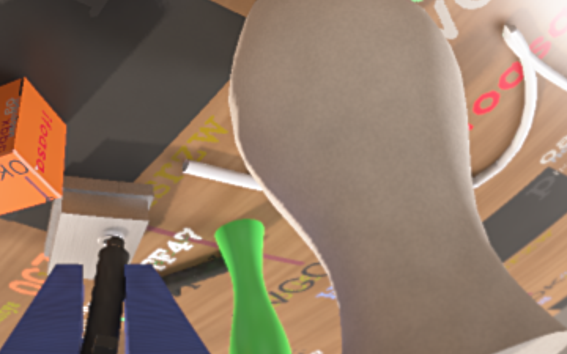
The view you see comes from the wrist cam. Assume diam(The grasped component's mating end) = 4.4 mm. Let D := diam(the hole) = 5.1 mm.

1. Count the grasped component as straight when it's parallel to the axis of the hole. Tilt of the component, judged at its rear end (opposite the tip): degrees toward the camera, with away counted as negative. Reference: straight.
15.0°
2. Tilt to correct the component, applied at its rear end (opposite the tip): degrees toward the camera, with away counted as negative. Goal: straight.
-15.0°
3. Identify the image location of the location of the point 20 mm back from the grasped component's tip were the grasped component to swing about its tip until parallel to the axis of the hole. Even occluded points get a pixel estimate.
[117, 312]
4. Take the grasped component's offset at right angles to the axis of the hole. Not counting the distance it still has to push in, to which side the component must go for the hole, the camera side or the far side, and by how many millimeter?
To the far side, 45.9 mm.
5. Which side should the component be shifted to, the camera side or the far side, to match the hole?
The far side, 45.9 mm.
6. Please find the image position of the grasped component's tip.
[116, 241]
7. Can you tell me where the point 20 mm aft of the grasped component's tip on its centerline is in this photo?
[107, 300]
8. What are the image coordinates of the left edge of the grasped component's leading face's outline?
[107, 241]
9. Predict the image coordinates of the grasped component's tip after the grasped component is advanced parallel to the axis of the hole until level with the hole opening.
[114, 158]
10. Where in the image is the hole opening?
[110, 241]
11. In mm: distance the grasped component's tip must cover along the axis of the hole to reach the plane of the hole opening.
27.5 mm
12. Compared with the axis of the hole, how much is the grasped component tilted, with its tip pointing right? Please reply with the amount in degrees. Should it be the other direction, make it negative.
6.3
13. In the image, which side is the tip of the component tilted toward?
Right
